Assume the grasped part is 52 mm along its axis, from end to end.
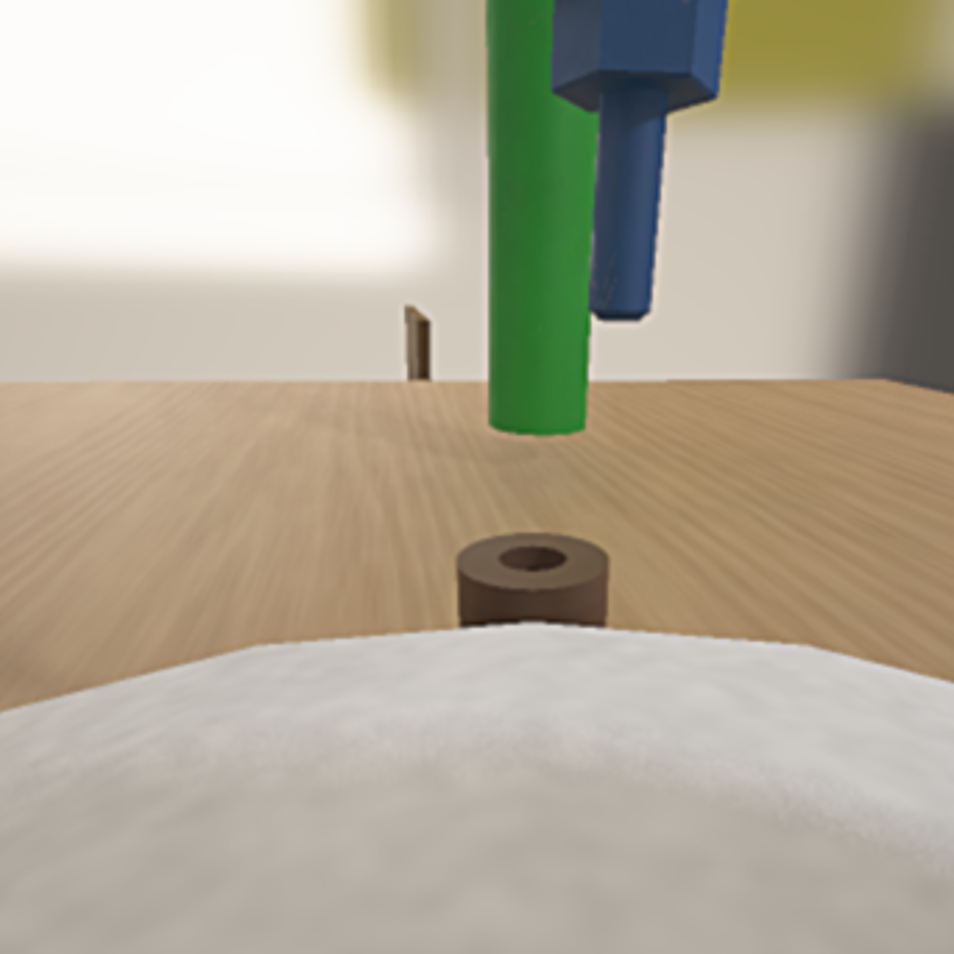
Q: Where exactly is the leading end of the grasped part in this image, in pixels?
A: (618, 321)

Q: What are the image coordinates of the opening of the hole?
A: (532, 558)

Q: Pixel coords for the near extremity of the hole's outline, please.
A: (530, 571)

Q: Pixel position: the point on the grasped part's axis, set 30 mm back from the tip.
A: (635, 84)

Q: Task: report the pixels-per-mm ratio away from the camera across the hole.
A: 2.7

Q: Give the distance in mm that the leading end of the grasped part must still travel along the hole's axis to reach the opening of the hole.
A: 30.6 mm

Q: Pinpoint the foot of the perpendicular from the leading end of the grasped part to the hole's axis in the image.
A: (532, 329)

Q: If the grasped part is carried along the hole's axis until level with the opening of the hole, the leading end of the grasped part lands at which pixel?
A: (610, 521)

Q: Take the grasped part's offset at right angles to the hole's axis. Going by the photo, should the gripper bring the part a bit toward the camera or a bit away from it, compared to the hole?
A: A bit toward the camera, 16.5 mm.

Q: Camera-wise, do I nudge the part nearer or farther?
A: nearer
